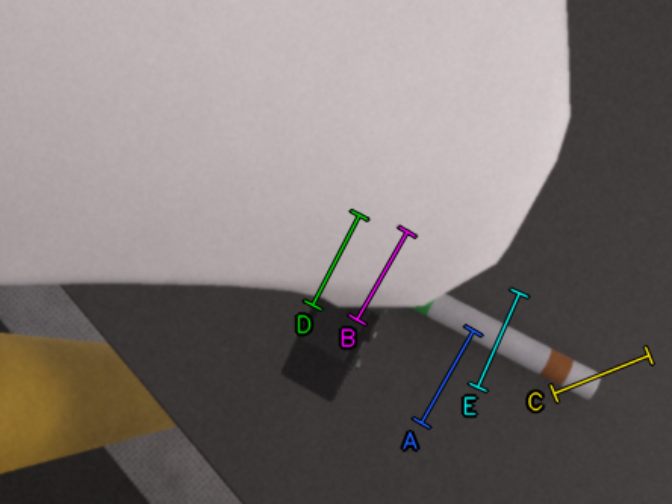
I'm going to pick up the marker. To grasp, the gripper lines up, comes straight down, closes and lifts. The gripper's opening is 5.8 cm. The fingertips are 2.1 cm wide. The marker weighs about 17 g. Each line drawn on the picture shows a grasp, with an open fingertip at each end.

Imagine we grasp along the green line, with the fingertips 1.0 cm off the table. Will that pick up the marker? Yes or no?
No
